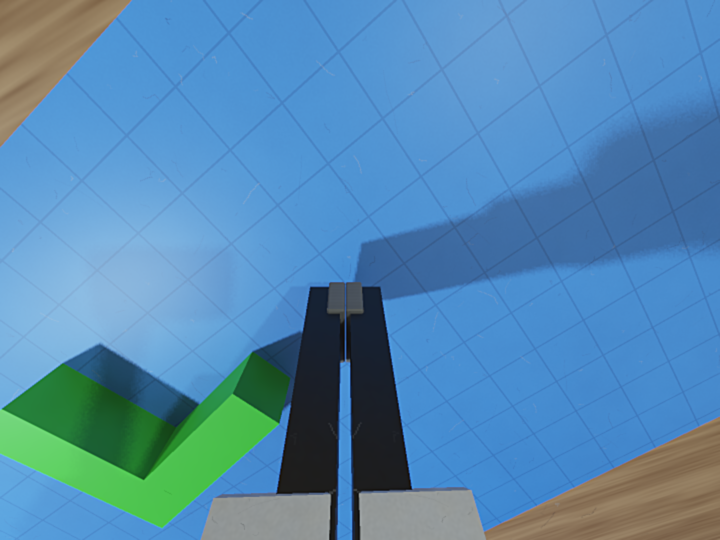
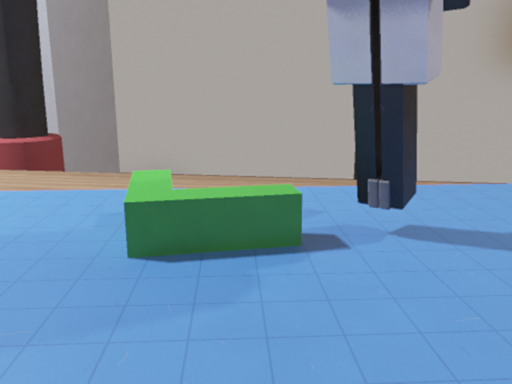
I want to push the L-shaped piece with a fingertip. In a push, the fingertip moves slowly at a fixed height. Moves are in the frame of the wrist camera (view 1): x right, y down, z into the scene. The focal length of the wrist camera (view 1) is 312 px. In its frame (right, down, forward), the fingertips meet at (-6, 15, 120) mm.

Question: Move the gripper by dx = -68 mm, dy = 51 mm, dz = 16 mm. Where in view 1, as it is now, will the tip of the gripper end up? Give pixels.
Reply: (190, 420)

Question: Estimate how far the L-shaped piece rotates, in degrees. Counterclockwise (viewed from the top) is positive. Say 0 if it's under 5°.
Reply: 0

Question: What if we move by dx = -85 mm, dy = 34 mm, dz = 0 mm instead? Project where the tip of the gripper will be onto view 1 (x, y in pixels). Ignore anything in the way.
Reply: (122, 397)

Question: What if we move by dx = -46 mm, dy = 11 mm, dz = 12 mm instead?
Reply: (236, 331)
